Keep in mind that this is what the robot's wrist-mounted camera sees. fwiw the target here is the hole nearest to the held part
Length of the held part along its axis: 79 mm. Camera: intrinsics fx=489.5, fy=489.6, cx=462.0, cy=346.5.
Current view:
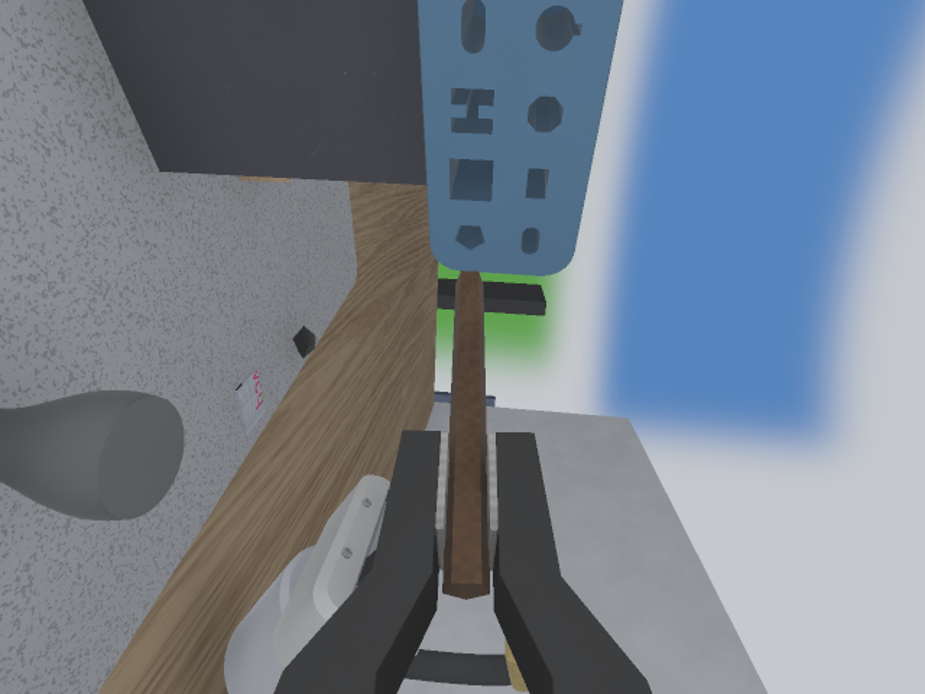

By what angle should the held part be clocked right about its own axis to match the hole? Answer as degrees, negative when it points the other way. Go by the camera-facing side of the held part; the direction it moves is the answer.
0
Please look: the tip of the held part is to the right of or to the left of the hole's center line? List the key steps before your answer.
Tip at (469, 280), hole at (470, 237)
Gap along the axis ≈ 20.4 mm
Pushed straight in, it lands at (475, 239)
Its miss has a component of 5.9 px right
Scale that way ≈ 3.35 px/mm
Offset = 5.9 / 3.35 = 1.8 mm
Answer: right
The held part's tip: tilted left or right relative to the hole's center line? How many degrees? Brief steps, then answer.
Tip at (469, 280)
50 mm back along its center line: (467, 435)
If it were straight, that would be at (446, 434)
The difference has a component of 21.4 px right
At about 5.07 px/mm, that's 21.4 / 5.07 = 4.2 mm
Its back end leans asin(4.2 / 50) = 5° that way, so its tip points left
Answer: 5° left
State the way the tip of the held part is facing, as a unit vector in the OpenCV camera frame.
[0.02, -0.71, 0.71]
